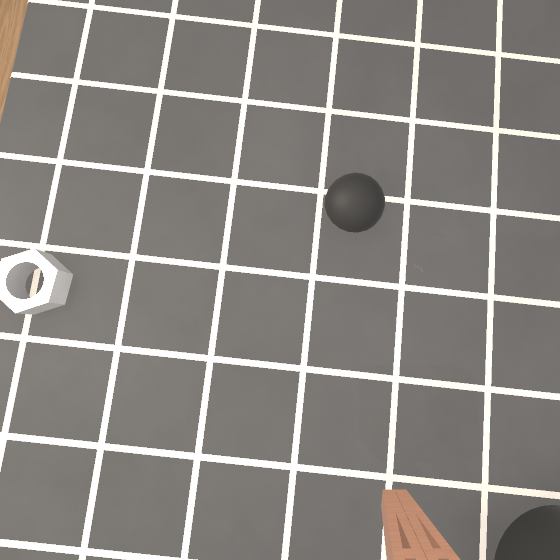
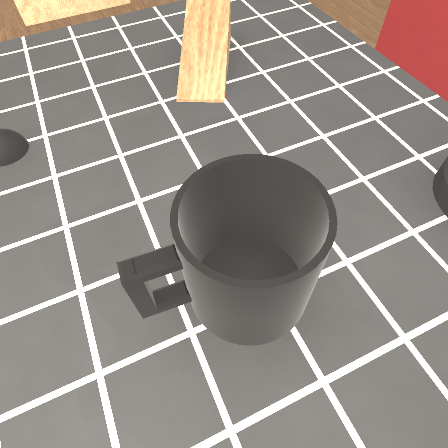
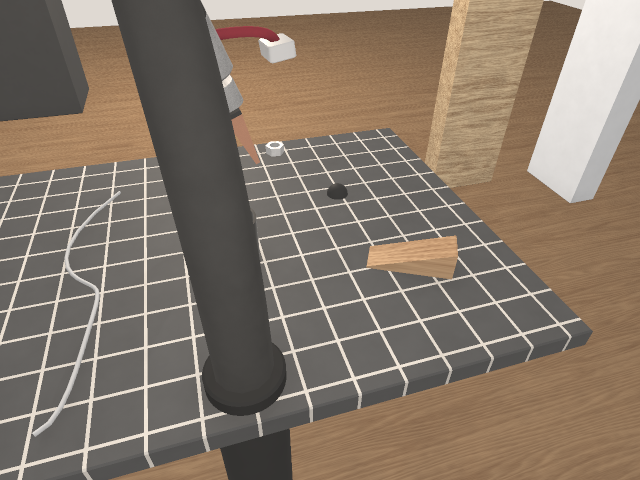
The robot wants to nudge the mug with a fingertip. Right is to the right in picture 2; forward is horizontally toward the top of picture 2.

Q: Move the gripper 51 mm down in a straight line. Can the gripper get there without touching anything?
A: Yes.
